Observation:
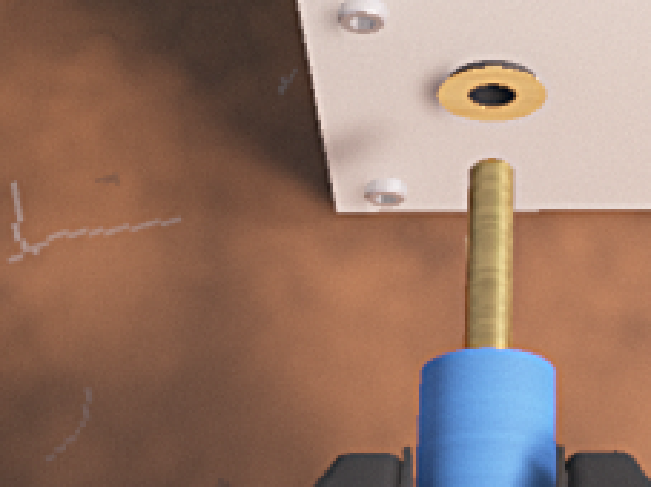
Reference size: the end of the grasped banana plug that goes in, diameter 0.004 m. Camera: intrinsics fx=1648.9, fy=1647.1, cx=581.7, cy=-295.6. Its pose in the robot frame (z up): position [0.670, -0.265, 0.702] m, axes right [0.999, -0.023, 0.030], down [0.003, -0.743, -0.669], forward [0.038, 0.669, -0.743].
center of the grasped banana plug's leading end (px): (491, 165)
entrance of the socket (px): (492, 95)
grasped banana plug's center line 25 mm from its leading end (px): (485, 465)
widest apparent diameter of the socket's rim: 49 px
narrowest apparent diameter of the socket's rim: 24 px
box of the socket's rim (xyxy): [467, 82, 517, 107]
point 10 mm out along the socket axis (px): (491, 196)
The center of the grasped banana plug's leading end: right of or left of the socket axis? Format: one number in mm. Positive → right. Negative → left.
0.0
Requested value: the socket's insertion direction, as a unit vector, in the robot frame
[0.00, 1.00, 0.00]
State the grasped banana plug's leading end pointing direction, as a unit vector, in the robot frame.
[0.00, 1.00, 0.00]
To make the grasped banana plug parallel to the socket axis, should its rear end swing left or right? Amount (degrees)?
0°
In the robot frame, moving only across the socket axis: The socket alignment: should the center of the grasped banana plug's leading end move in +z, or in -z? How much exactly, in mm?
-z, 3.7 mm
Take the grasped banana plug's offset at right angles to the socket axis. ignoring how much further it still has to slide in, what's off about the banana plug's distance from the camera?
it's too close
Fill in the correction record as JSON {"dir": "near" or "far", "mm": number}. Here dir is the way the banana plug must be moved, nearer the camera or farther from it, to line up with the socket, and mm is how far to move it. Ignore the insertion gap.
{"dir": "far", "mm": 3.7}
